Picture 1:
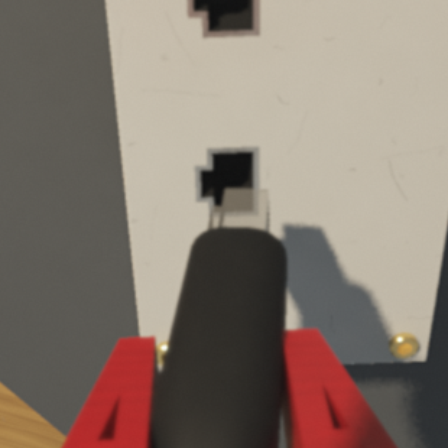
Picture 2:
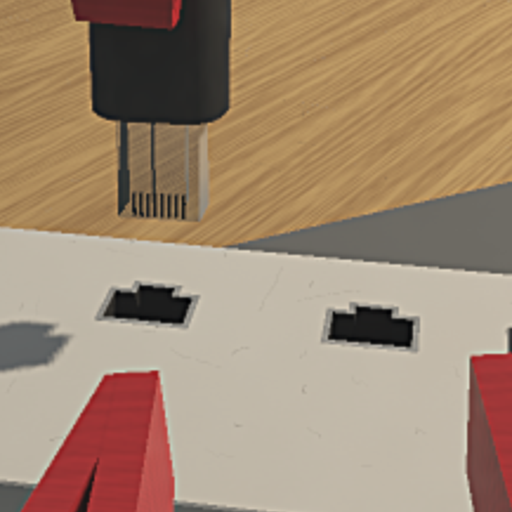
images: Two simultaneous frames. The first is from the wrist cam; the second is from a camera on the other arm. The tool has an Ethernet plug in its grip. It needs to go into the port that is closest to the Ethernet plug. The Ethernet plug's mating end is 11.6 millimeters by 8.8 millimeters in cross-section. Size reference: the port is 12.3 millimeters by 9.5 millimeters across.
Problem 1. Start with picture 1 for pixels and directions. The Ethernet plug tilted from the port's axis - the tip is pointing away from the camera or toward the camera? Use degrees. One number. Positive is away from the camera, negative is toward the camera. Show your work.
Tip at (247, 219)
30 mm back along its center line: (228, 354)
If it were straight, that would be at (264, 349)
The difference has a component of 2.8 px away from the camera
At about 6.11 px/mm, that's 2.8 / 6.11 = 0.5 mm
Its tail end leans asin(0.5 / 30) = 1° that way, so its tip points toward the camera
So: -1
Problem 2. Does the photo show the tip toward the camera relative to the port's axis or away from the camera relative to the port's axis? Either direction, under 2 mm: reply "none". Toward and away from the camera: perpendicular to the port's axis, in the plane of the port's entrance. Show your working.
Picture 1: tip at (247, 219), port at (233, 182)
Picture 2: tip at (164, 212), port at (148, 307)
Let g be the gap along the axis, d the offset away from picture 1's camera, and s the offset to the right in picture 1
s ≈ 1.7 mm
In picture 1 it looks 6.0 mm out along the axis: 0.49 g + 0.87 d - 0.01 s = 6.0
In picture 2 it looks 13.4 mm out along the axis: 0.83 g + 0.1 d - 0.55 s = 13.4
Solving: g = 17.6 mm, d = -3.0 mm
So: toward
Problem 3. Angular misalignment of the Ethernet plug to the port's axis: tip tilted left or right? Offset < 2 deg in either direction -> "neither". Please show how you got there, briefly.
Tip at (247, 219)
30 mm back along its center line: (228, 354)
If it were straight, that would be at (264, 349)
The difference has a component of 36.0 px left
At about 8.12 px/mm, that's 36.0 / 8.12 = 4.4 mm
Its tail end leans asin(4.4 / 30) = 8° that way, so its tip points right
So: right
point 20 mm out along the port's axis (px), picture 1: (239, 245)
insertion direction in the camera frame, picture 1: [-0.02, -0.53, 0.85]
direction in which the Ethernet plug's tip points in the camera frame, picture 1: [0.13, -0.55, 0.82]
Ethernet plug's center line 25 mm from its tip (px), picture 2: (160, 39)
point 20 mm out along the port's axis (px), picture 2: (143, 191)
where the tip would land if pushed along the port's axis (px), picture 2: (167, 314)
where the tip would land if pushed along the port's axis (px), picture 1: (241, 166)
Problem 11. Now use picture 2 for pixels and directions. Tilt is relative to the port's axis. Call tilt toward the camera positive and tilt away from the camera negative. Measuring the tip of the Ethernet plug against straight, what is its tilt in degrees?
+9°
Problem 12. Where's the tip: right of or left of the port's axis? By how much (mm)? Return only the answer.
right, 2.8 mm
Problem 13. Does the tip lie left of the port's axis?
no
